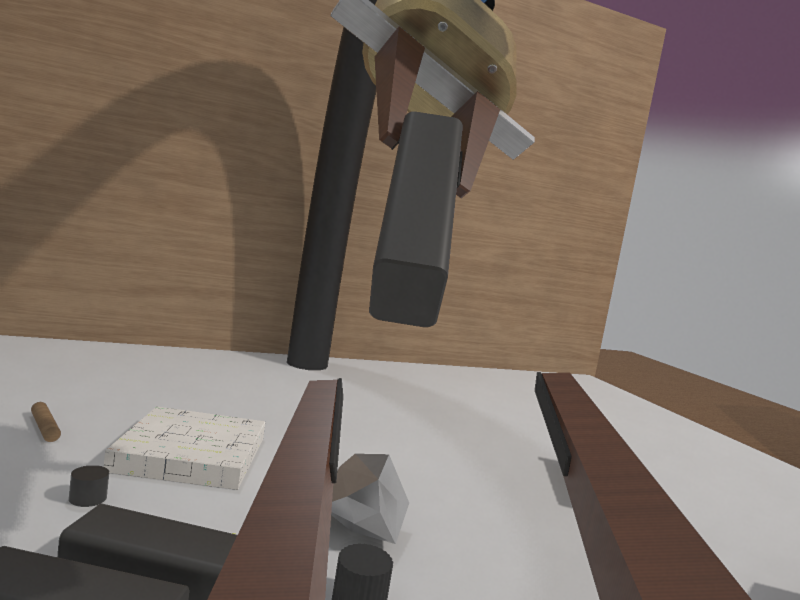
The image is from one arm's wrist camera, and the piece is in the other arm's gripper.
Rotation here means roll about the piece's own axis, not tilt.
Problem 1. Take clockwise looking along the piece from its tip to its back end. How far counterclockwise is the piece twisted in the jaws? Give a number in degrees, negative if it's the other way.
32
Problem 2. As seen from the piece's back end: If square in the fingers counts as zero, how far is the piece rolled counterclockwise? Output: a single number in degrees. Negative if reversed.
-32
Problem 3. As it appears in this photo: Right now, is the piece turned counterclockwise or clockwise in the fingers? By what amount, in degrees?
32° counterclockwise
